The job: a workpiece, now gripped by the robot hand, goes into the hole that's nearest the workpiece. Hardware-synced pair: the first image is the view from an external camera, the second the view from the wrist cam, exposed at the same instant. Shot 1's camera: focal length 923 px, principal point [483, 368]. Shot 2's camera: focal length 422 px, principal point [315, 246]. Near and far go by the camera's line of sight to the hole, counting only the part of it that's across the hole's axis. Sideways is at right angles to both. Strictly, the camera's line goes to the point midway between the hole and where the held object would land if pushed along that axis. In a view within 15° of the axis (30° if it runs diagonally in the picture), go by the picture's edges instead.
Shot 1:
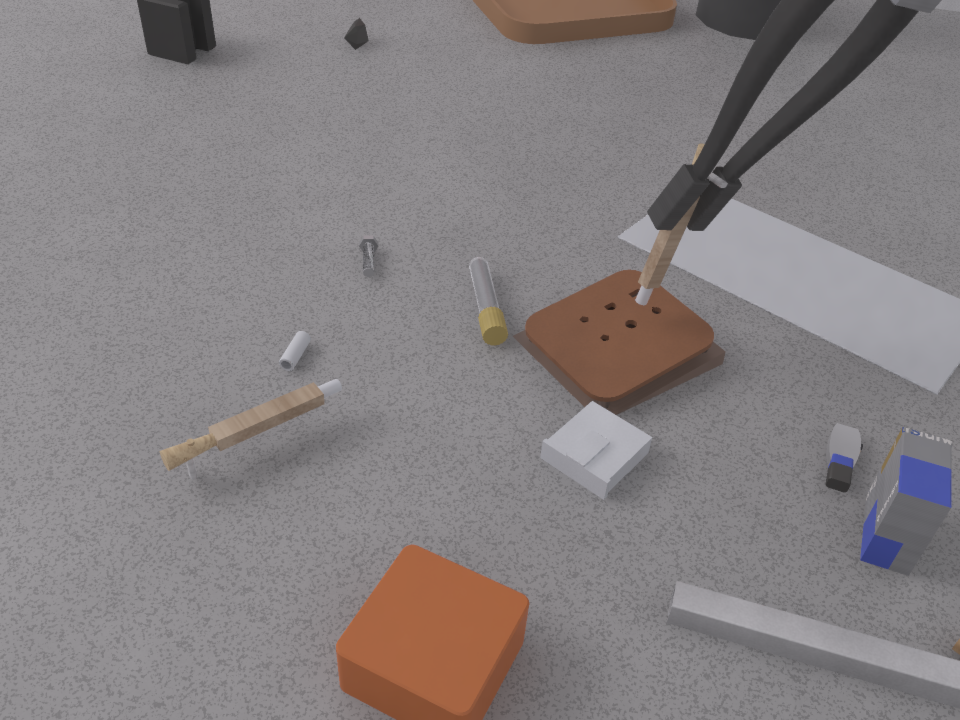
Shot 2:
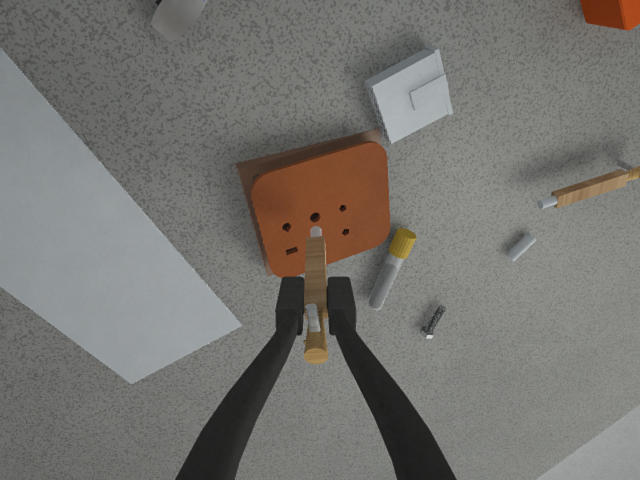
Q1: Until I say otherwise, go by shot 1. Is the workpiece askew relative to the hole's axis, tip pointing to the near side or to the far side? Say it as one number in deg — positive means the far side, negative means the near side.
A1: -15

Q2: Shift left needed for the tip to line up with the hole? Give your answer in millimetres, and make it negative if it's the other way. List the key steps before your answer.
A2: Tip at [640, 302], hole at [631, 324]
Gap along the axis ≈ 10.5 mm
Pushed straight in, it lands at [638, 321]
Its miss has a component of 7.3 px right
Scale that way ≈ 2.48 px/mm
Offset = 7.3 / 2.48 = 2.9 mm
So: 2.9

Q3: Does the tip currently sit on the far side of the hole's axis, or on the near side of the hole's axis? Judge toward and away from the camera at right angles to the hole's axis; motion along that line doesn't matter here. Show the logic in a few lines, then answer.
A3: Shot 1: tip at [640, 302], hole at [631, 324]
Shot 2: tip at [316, 230], hole at [315, 217]
Let g be the gap along the axis, d the offset away from shot 1's camera, and s the offset to the right in shot 1
s ≈ 3.0 mm
In shot 1 it looks 9.1 mm out along the axis: 0.73 g + 0.69 d = 9.1
In shot 2 it looks -3.1 mm across the axis (right is positive): -0.92 d - 0.38 s = -3.1
Solving: g = 10.5 mm, d = 2.1 mm
So: far side

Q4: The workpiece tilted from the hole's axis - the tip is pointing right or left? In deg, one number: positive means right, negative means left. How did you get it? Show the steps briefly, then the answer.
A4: Tip at [640, 302]
30 mm back along its center line: [669, 236]
If it were straight, that would be at [647, 243]
The difference has a component of 21.3 px right
At about 2.67 px/mm, that's 21.3 / 2.67 = 8.0 mm
Its back end leans asin(8.0 / 30) = 15° that way, so its tip points left
So: -15
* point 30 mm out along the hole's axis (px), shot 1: [637, 267]
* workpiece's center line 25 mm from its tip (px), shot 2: [316, 267]
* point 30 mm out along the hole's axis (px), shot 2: [342, 253]
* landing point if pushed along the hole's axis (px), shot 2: [307, 219]
